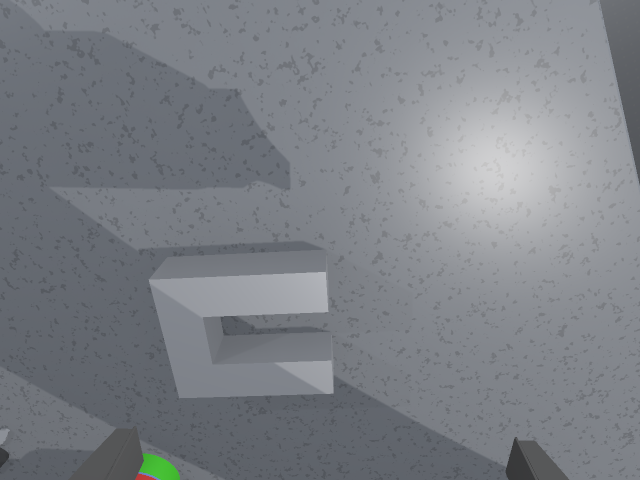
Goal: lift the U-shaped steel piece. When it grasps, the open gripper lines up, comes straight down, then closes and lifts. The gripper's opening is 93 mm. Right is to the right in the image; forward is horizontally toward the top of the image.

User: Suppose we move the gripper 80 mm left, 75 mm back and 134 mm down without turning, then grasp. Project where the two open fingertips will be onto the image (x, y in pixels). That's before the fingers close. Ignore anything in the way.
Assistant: (124, 346) and (272, 350)

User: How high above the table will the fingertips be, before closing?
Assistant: 8 mm

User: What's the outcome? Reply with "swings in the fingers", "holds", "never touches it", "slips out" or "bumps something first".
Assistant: bumps something first

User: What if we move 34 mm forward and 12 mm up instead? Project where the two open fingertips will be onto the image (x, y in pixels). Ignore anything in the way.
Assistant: (84, 368) and (566, 381)
